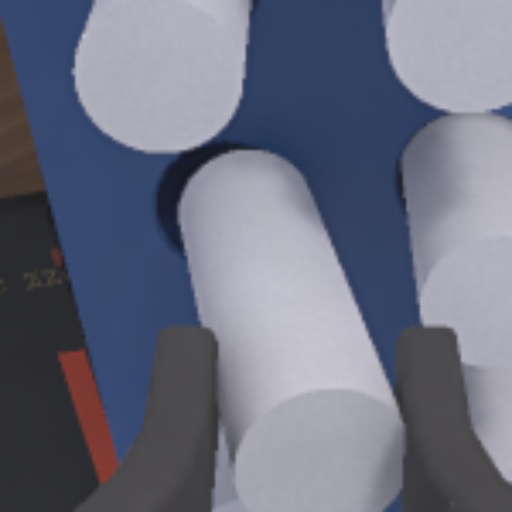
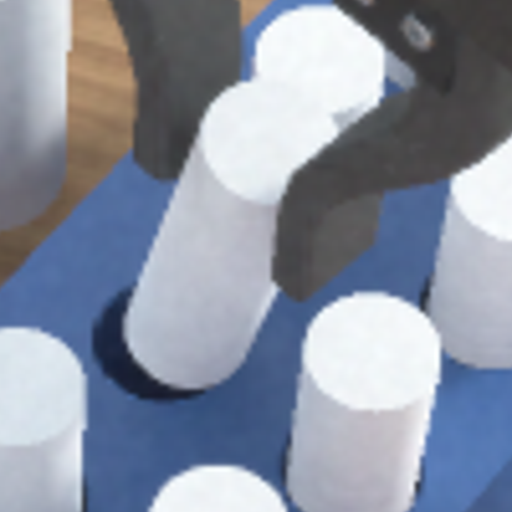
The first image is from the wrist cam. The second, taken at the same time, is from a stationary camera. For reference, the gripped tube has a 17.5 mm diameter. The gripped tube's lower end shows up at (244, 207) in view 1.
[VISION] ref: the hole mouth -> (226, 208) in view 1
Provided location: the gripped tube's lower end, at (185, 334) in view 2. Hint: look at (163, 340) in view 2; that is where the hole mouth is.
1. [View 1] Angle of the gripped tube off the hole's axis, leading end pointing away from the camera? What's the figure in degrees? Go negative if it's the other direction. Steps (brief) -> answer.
Leading end at (244, 207)
50 mm back along its center line: (310, 423)
If it were straight, that would be at (225, 441)
The difference has a component of 20.4 px towards the camera
At about 7.97 px/mm, that's 20.4 / 7.97 = 2.6 mm
Its tail end leans asin(2.6 / 50) = 3° that way, so its leading end points away from the camera
Answer: 3
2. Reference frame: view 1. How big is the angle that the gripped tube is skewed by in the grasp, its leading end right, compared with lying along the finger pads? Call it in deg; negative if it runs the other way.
-10
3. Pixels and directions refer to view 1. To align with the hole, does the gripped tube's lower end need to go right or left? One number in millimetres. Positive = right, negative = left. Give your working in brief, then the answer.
Leading end at (244, 207), hole at (226, 208)
Gap along the axis ≈ 3.0 mm
Pushed straight in, it lands at (245, 197)
Its miss has a component of 17.8 px right
Scale that way ≈ 7.48 px/mm
Offset = 17.8 / 7.48 = 2.4 mm
Answer: -2.4
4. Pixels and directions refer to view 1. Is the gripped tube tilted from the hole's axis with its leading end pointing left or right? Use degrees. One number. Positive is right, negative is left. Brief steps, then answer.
Leading end at (244, 207)
50 mm back along its center line: (310, 423)
If it were straight, that would be at (225, 441)
The difference has a component of 82.9 px right
At about 9.9 px/mm, that's 82.9 / 9.9 = 8.4 mm
Its tail end leans asin(8.4 / 50) = 10° that way, so its leading end points left
Answer: -10
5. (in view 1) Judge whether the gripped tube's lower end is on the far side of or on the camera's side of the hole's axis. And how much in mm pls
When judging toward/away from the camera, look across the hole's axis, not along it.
camera's side, 2.0 mm
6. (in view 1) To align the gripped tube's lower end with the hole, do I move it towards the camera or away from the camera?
away
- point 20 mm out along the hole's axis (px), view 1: (218, 285)
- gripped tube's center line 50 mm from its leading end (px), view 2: (259, 168)
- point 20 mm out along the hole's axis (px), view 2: (168, 264)
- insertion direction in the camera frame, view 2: [0.05, 0.47, 0.88]
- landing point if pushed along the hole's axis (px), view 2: (185, 344)
